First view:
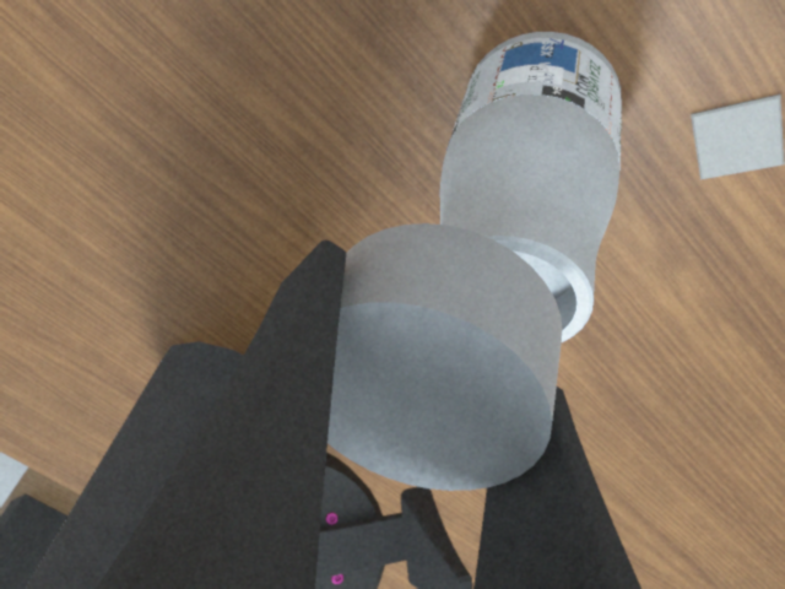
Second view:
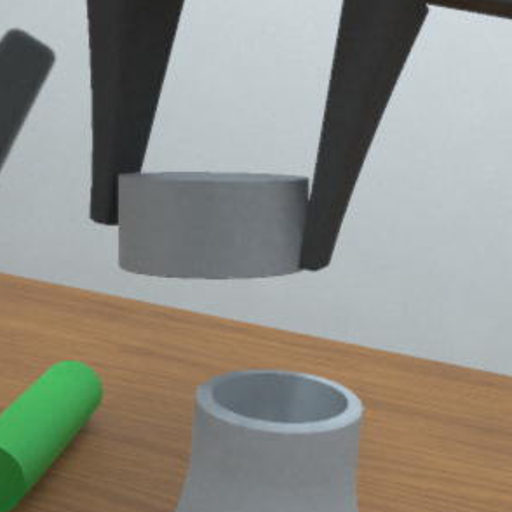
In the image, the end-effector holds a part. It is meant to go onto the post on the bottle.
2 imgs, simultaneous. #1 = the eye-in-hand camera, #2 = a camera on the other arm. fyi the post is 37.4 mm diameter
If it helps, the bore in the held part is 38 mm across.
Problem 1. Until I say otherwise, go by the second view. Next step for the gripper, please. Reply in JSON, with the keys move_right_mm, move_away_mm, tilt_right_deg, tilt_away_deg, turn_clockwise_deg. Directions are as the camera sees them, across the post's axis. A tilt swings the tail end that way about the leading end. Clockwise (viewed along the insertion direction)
{"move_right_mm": 17.4, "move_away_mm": -13.1, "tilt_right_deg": 4, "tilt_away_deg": -6, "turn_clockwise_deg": 0}
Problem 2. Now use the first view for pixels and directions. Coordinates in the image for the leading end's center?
[440, 322]
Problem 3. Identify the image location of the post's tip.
[506, 300]
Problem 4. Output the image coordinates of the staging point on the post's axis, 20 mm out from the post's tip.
[493, 371]
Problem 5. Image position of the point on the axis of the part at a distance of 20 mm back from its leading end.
[413, 404]
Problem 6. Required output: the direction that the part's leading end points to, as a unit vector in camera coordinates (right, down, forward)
[0.27, -0.62, 0.74]
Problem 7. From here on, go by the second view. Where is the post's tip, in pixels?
[280, 396]
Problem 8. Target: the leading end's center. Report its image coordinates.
[214, 266]
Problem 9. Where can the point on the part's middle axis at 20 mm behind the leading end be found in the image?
[214, 178]
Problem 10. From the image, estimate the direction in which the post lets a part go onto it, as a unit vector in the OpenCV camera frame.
[-0.10, 0.97, 0.22]
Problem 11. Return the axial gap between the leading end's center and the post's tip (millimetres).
25.4 mm
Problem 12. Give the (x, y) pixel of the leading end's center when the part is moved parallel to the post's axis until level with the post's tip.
[205, 371]
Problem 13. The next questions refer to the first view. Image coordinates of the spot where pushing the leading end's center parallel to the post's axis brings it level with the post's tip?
[464, 230]
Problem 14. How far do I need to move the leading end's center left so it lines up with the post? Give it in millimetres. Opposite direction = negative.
-11.8
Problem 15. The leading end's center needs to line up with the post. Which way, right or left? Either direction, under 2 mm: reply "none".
right
